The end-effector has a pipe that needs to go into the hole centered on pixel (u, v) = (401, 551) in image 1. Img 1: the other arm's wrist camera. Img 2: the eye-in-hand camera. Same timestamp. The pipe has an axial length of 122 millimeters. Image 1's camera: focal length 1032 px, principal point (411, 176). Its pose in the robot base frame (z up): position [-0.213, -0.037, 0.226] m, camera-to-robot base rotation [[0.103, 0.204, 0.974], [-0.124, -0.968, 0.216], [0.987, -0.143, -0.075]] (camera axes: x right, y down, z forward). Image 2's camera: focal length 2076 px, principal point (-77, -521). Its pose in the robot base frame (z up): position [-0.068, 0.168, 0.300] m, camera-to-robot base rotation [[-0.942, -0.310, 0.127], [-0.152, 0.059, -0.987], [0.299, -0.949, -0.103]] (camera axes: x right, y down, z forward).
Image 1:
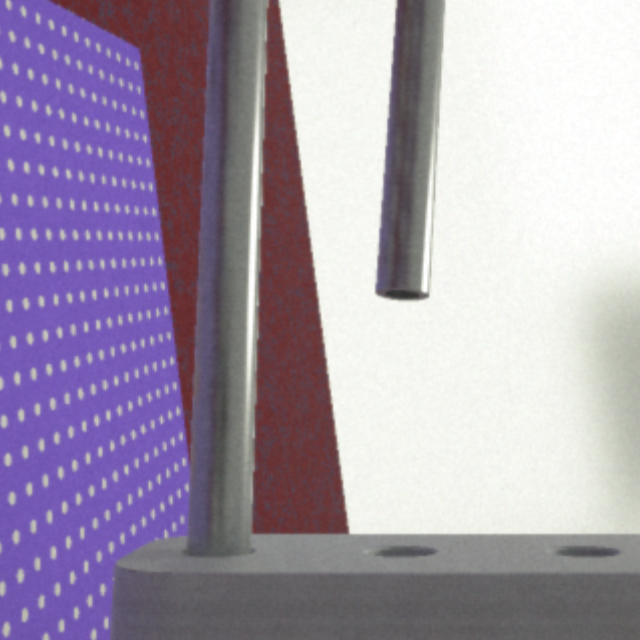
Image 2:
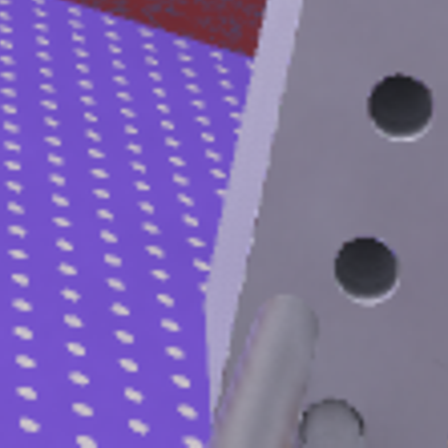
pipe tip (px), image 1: (402, 294)
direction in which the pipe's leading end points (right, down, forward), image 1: [-0.06, 0.94, -0.35]
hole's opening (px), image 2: (366, 269)
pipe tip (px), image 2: (287, 328)
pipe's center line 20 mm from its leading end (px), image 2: (269, 385)
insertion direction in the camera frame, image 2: [0.11, 0.06, 0.99]
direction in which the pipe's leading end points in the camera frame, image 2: [0.24, 0.15, 0.96]
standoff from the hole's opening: 25.4 mm
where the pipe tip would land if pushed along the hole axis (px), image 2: (272, 245)
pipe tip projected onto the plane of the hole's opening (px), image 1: (401, 536)
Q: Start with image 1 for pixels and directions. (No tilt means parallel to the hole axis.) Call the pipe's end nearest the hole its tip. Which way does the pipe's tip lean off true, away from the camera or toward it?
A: Toward
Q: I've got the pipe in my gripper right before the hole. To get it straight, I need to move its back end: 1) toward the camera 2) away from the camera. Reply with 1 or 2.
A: 1
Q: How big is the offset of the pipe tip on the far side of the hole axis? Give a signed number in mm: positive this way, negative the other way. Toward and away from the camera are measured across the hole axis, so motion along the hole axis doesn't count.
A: +10.0
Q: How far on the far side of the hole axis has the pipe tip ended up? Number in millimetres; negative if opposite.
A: +10.0
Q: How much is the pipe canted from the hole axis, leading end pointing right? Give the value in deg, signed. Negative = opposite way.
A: -3
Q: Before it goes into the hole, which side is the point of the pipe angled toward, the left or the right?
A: It's angled toward the left.
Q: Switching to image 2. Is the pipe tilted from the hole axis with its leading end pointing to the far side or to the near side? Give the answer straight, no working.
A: far side
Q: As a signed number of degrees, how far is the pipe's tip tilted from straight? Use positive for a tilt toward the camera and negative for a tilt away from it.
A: -7°
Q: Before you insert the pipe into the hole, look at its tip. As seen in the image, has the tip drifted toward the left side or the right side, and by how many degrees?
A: The right side, 6 degrees
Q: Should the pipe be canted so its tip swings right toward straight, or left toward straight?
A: Left
